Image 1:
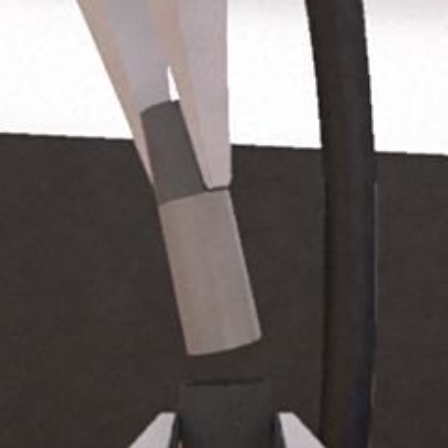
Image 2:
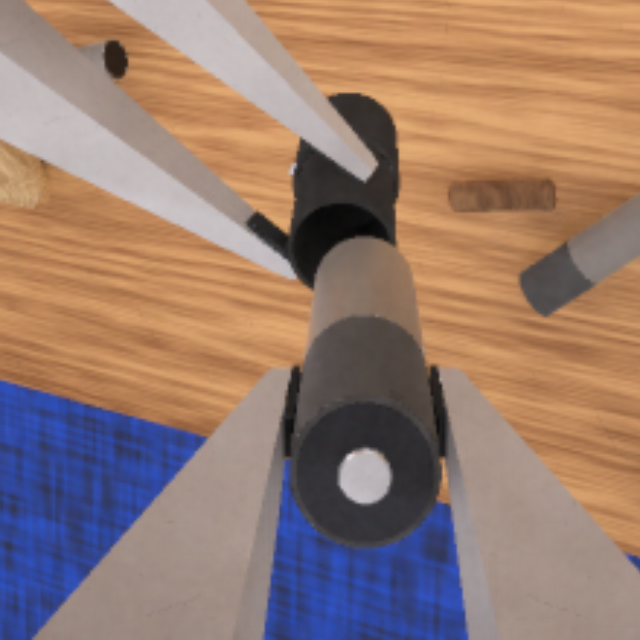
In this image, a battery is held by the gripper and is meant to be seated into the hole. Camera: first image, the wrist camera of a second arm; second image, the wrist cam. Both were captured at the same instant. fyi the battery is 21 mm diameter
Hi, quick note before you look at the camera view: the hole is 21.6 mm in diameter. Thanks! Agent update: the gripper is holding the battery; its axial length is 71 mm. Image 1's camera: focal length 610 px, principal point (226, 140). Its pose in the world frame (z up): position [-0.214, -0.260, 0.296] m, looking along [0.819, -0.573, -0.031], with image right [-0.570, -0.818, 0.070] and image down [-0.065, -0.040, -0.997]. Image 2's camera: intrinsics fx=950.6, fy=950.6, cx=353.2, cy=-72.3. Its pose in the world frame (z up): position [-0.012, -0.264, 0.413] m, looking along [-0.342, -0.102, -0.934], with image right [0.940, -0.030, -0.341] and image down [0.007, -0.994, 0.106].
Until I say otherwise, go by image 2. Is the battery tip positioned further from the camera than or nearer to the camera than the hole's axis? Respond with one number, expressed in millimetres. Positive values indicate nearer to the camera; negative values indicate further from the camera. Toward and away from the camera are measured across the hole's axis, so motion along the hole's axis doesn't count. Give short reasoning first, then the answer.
Image 2: tip at (364, 286), hole at (341, 248)
Image 1: tip at (224, 345), hole at (225, 381)
Let g be the gap along the axis, d the offset away from image 2's camera, and s the offset to the right in image 2
s ≈ 5.2 mm
In image 2 it looks 7.2 mm out along the axis: 0.49 g + 0.87 d - 0.02 s = 7.2
In image 1 it looks 9.5 mm out along the axis: 1.0 g + 0.05 d + 0.08 s = 9.5
Solving: g = 8.9 mm, d = 3.4 mm
Final answer: -3.4
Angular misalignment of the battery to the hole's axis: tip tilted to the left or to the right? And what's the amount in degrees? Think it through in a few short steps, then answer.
Tip at (364, 286)
50 mm back along its center line: (364, 401)
If it were straight, that would be at (361, 462)
The difference has a component of 1.0 px to the right
At about 6.33 px/mm, that's 1.0 / 6.33 = 0.2 mm
Its rear end leans asin(0.2 / 50) = 0° that way
Final answer: 0 degrees
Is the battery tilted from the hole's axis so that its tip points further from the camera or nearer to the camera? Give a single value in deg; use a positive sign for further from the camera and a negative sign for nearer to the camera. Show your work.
If it were straight, the battery would be seen about 32° from end-on
It's seen about 20° from end-on
Its rear end leans 32 - 20 = 12° nearer to the camera, so its tip points further from the camera
Final answer: 12
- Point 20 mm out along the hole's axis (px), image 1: (222, 304)
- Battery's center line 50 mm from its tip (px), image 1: (187, 172)
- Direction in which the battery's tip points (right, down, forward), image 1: [0.22, 0.96, -0.18]
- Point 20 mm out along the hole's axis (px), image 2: (338, 301)
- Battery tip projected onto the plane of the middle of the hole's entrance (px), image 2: (364, 263)
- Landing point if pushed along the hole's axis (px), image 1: (226, 379)
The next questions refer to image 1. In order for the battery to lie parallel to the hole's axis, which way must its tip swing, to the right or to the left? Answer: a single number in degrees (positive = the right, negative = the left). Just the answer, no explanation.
-10
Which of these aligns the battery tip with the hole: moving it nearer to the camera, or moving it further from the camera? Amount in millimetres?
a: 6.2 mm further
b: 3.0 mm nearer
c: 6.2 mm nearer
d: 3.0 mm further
c
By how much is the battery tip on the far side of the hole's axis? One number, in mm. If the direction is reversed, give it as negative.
6.2
